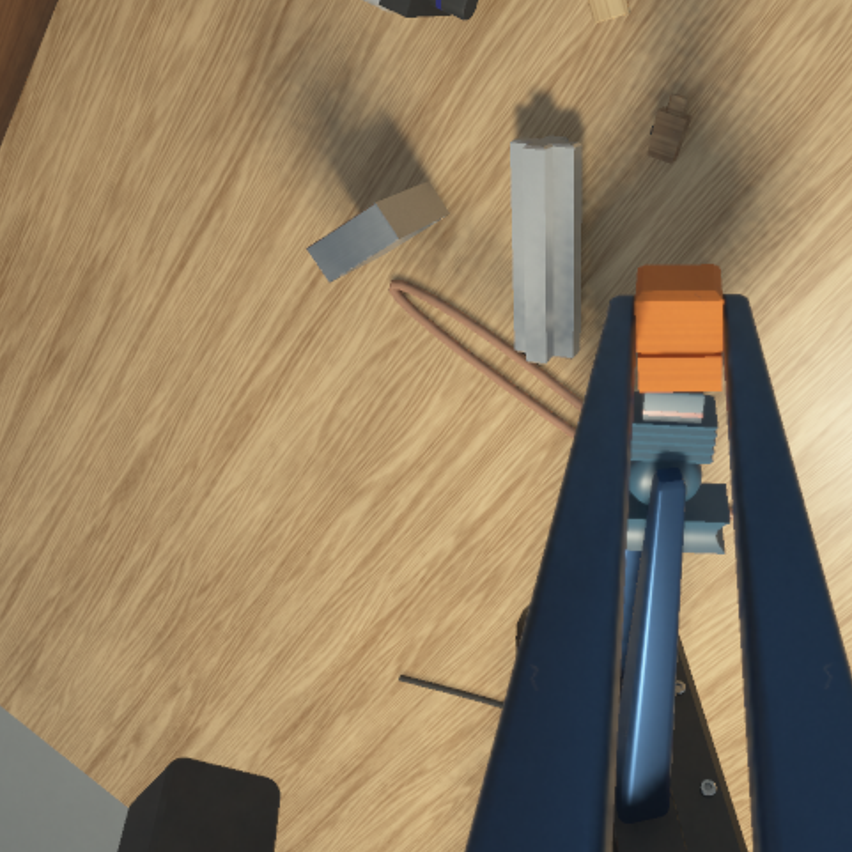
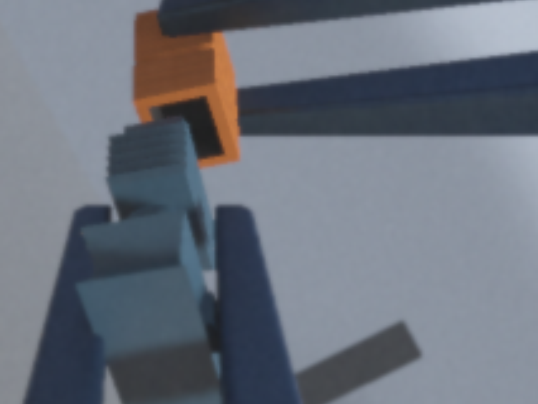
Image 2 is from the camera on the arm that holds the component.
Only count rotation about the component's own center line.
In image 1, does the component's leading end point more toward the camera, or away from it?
toward
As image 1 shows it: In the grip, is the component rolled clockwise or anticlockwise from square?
clockwise
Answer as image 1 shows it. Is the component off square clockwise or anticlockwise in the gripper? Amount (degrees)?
clockwise, 13°
